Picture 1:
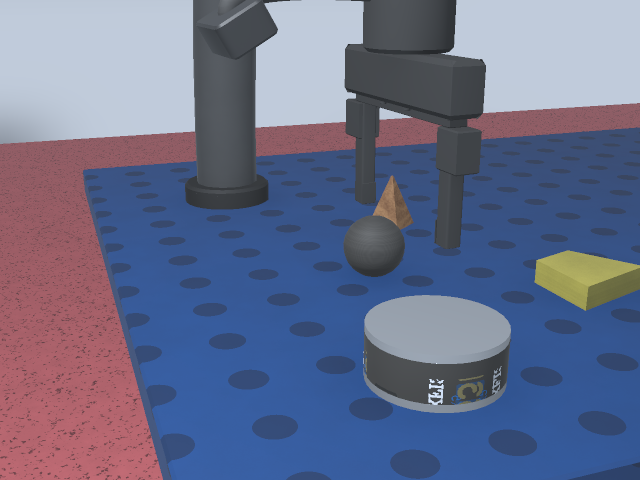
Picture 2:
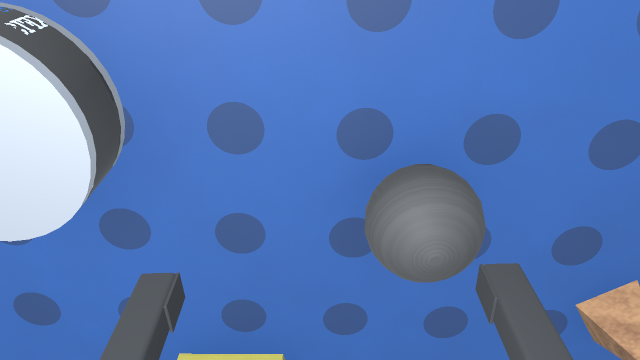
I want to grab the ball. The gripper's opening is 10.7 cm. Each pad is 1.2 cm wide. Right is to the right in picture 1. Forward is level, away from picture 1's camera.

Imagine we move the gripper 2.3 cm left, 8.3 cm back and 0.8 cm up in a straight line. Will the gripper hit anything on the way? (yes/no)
no
